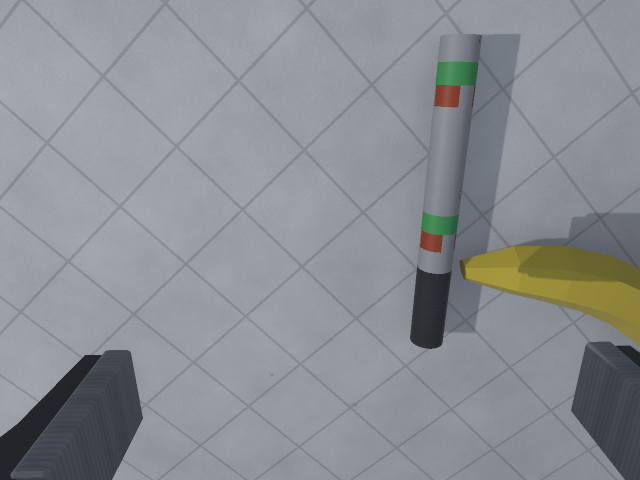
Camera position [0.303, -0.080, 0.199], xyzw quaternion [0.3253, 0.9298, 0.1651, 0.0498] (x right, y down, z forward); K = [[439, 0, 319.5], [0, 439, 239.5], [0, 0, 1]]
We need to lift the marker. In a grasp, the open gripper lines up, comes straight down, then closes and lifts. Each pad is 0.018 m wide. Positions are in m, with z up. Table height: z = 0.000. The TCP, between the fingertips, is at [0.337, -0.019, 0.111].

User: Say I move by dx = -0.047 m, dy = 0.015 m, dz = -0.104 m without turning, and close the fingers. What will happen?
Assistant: It's held firmly, and lifts cleanly.

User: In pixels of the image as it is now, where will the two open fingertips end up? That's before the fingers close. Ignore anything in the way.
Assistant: [321, 202] and [556, 199]

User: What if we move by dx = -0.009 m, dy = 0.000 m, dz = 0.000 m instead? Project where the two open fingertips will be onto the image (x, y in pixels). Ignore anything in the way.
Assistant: [163, 366] and [609, 358]
